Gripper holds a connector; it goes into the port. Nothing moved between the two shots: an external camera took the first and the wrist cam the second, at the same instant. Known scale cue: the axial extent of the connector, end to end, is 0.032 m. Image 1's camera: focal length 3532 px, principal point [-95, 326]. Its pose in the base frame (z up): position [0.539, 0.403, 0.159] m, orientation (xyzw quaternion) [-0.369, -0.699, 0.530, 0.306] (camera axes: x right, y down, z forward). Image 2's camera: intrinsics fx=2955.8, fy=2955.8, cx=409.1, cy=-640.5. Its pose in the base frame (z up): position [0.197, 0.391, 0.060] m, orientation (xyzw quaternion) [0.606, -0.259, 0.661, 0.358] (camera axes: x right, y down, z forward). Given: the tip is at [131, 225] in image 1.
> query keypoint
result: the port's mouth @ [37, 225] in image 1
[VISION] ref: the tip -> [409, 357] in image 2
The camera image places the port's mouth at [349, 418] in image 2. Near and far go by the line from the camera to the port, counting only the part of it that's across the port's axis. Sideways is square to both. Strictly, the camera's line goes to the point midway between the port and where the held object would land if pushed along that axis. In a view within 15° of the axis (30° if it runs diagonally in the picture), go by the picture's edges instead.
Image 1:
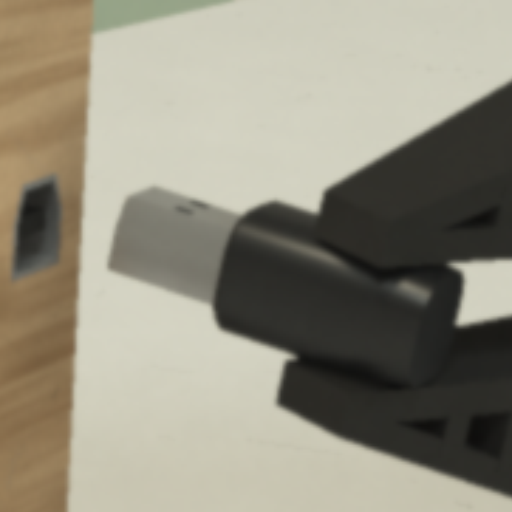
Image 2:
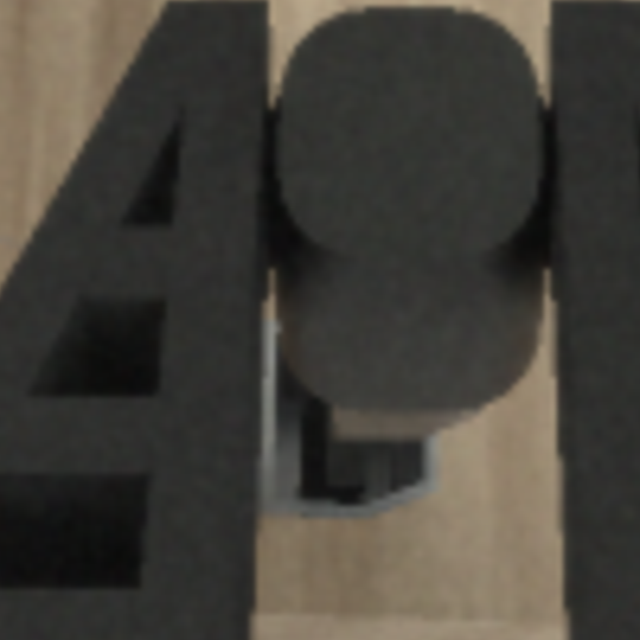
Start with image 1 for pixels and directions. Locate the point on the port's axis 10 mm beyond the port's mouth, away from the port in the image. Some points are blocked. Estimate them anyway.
[129, 240]
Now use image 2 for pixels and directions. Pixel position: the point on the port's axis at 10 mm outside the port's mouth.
[378, 363]
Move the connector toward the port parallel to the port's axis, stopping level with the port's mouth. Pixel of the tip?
[378, 414]
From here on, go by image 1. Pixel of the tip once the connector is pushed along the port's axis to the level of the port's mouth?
[36, 210]
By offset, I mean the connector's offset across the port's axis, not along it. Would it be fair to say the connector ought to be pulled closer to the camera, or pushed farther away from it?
pushed
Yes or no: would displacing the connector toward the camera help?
No
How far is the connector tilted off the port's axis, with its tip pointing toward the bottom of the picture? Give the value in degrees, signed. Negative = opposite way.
-9
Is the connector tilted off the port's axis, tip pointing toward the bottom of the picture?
No
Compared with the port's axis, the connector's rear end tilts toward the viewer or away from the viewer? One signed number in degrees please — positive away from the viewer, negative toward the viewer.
3
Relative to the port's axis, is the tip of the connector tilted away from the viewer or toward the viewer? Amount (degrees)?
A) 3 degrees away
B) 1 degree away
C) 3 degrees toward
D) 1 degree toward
C
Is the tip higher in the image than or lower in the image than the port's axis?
Higher
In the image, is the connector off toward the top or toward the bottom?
Top
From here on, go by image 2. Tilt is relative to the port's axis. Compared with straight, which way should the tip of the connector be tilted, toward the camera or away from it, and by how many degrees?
Toward the camera, 5°
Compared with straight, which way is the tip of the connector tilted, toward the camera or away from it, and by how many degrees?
Away from the camera, 5°
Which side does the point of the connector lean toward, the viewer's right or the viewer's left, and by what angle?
The viewer's right, 8°
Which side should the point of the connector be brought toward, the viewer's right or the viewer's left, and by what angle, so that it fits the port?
The viewer's left, 8°
